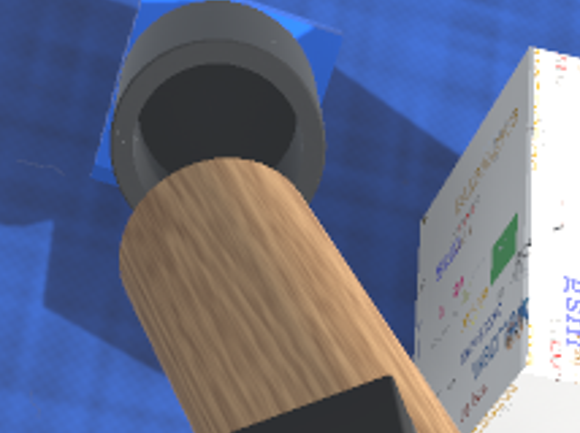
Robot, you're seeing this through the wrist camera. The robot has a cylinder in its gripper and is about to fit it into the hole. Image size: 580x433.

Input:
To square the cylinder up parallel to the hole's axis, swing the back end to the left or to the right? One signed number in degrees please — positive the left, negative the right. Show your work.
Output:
Tip at (212, 242)
30 mm back along its center line: (281, 363)
If it were straight, that would be at (212, 321)
The difference has a component of 68.1 px to the right
At about 8.59 px/mm, that's 68.1 / 8.59 = 7.9 mm
Its back end leans asin(7.9 / 30) = 15° that way, so its tip points to the left
Final answer: 15

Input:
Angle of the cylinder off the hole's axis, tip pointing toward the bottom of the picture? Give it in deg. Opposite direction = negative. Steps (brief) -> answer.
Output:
Tip at (212, 242)
30 mm back along its center line: (281, 363)
If it were straight, that would be at (212, 321)
The difference has a component of 47.7 px toward the bottom of the picture
At about 8.08 px/mm, that's 47.7 / 8.08 = 5.9 mm
Its back end leans asin(5.9 / 30) = 11° that way, so its tip points toward the top of the picture
Final answer: -11

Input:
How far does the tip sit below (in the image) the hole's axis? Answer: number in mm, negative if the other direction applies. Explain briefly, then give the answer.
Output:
Tip at (212, 242), hole at (218, 148)
Gap along the axis ≈ 49.6 mm
Pushed straight in, it lands at (212, 143)
Its miss has a component of 5.3 px toward the top of the picture
Scale that way ≈ 6.5 px/mm
Offset = 5.3 / 6.5 = 0.8 mm
Final answer: -0.8
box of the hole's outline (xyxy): [133, 63, 302, 230]
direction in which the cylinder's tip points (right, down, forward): [-0.32, -0.60, 0.74]
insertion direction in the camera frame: [-0.06, -0.45, 0.89]
